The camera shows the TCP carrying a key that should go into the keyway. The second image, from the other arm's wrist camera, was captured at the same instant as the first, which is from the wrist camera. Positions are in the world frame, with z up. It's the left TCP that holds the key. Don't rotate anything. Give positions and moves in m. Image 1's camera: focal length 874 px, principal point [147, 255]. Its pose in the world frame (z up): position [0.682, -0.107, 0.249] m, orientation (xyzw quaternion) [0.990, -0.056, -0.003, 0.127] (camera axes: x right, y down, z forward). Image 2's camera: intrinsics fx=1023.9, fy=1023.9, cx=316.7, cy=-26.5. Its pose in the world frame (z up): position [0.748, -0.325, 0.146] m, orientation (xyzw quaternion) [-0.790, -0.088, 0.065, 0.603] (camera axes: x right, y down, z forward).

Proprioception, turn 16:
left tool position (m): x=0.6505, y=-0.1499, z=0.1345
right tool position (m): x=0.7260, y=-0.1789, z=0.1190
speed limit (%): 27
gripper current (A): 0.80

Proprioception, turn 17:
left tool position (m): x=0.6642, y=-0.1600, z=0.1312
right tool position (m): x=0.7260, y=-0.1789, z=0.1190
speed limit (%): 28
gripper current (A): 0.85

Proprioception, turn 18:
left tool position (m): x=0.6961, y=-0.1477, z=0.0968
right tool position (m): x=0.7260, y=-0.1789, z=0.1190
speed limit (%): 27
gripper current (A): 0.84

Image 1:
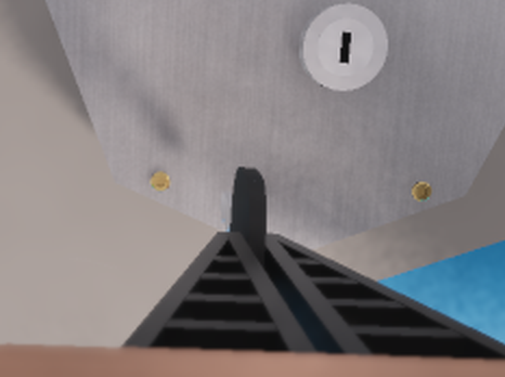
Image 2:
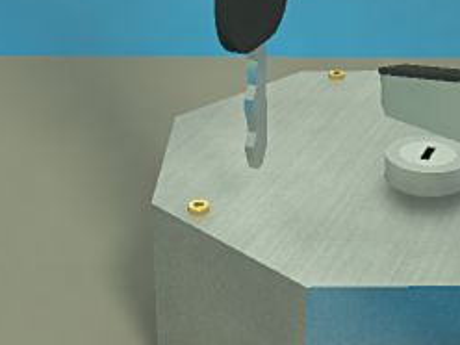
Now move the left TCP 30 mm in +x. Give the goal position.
x=0.7261, y=-0.1477, z=0.0968

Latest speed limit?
27%

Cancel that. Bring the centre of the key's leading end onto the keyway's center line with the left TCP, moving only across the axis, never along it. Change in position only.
x=0.0307, y=0.0307, z=0.0000

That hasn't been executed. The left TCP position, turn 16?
x=0.6505, y=-0.1499, z=0.1345
